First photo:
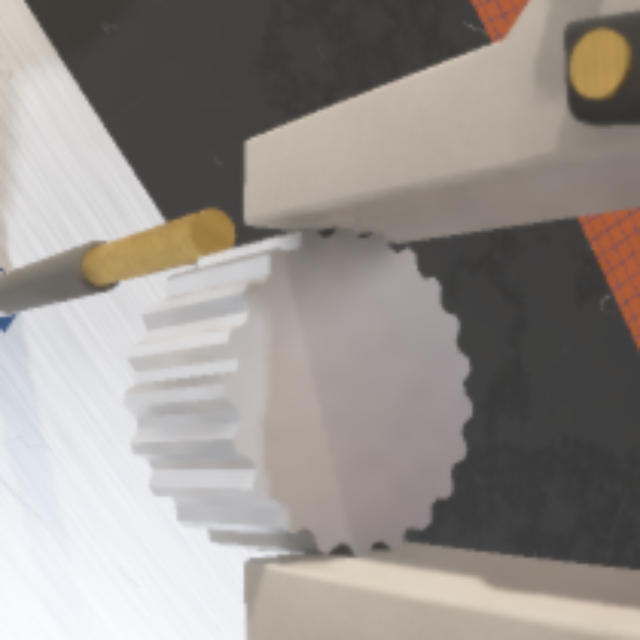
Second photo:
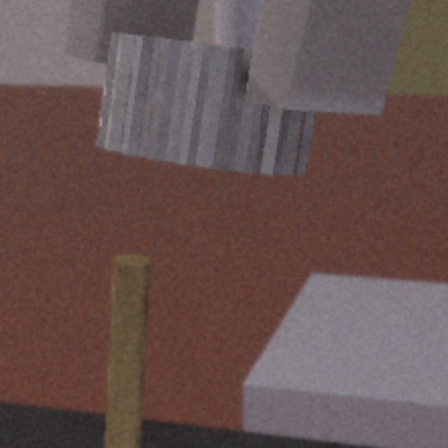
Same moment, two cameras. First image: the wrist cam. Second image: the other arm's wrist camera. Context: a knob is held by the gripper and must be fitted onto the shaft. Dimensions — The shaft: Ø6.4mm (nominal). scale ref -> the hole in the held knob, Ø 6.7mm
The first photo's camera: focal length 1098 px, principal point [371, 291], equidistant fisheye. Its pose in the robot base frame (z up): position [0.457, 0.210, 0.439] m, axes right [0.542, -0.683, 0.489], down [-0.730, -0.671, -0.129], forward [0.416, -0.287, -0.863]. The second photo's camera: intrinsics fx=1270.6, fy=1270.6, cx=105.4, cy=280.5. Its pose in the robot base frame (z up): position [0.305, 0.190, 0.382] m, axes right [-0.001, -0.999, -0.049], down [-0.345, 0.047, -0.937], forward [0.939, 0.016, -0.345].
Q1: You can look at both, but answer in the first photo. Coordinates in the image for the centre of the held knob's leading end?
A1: [252, 399]

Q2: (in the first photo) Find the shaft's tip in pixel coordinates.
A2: [213, 233]

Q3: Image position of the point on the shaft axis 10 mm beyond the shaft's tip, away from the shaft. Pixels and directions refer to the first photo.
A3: [249, 223]

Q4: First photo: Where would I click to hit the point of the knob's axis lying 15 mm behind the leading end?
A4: [349, 390]

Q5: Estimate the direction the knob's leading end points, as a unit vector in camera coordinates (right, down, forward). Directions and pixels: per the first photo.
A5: [-0.69, 0.13, 0.71]

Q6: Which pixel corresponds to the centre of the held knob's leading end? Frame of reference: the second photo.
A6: [200, 159]

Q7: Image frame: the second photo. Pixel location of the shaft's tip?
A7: [132, 260]

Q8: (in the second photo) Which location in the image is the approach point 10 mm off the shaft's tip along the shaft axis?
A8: [135, 203]

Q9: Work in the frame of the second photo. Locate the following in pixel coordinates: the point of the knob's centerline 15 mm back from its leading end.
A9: [215, 58]

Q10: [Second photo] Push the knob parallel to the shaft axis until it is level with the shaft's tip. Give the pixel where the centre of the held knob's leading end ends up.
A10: [190, 302]

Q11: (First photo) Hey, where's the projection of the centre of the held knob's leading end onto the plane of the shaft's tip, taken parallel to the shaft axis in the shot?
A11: [166, 397]

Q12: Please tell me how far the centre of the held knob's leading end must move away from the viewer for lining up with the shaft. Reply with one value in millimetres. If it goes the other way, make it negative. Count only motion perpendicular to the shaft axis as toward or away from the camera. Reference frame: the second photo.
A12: 19.3

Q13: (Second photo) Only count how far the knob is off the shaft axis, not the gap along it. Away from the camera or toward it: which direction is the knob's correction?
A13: Away from the camera.

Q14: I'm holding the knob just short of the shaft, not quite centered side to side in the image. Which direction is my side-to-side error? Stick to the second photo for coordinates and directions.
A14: Rightward.

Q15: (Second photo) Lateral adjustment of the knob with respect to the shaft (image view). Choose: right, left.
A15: Left

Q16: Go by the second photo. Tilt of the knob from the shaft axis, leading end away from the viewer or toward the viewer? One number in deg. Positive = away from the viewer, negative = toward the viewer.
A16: -9.5

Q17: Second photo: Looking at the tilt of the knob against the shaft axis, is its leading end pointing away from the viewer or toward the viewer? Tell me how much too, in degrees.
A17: toward, 9.5°

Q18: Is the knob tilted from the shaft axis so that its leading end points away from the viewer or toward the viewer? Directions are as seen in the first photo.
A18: toward

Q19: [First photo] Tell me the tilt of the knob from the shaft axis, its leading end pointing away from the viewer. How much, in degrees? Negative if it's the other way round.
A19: -10.4
